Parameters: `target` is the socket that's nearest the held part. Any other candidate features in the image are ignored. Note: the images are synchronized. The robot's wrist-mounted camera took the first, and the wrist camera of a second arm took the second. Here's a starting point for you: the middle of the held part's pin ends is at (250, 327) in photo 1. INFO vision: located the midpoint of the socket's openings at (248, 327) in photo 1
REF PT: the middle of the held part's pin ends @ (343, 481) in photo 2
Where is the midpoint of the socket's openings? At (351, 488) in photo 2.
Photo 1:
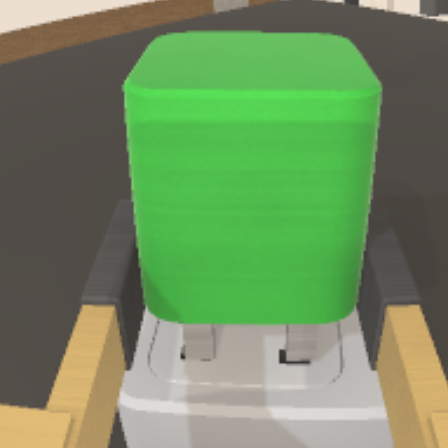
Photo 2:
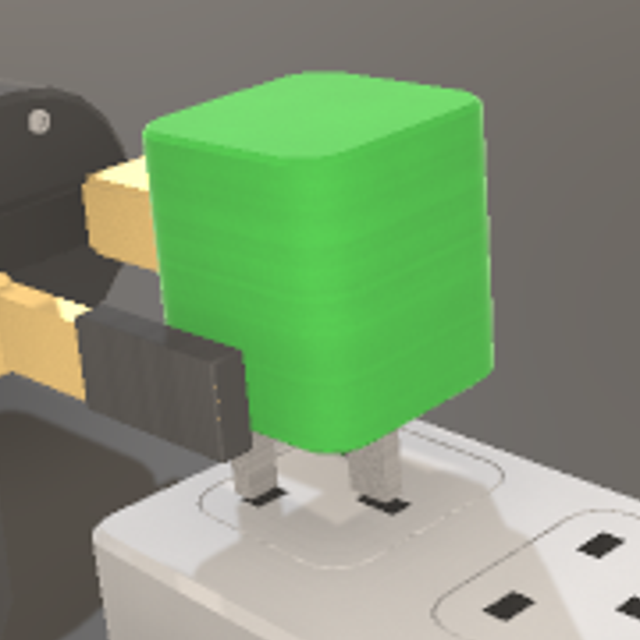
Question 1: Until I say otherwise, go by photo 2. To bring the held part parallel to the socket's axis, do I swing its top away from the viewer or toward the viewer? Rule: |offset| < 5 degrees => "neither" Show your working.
Leading end at (343, 481)
50 mm back along its center line: (319, 199)
If it were straight, that would be at (321, 199)
The difference has a component of 0.5 px toward the viewer
At about 1.97 px/mm, that's 0.5 / 1.97 = 0.3 mm
Its top leans asin(0.3 / 50) = 0° that way
=> neither
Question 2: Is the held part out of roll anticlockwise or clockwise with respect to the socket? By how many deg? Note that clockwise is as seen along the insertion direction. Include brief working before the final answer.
Across its leading end, its midline runs from (294, 462) to (394, 500)
Matched to the socket, that would run from (296, 461) to (392, 502)
So it's rolled about 3° anticlockwise
=> Anticlockwise, 3 degrees
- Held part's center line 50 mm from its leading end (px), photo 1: (251, 129)
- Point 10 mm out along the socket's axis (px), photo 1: (247, 295)
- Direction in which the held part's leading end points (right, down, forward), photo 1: [-0.01, 0.91, 0.40]
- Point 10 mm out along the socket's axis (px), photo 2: (347, 435)
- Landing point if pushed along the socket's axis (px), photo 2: (343, 487)
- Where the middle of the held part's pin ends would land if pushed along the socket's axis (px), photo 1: (250, 331)
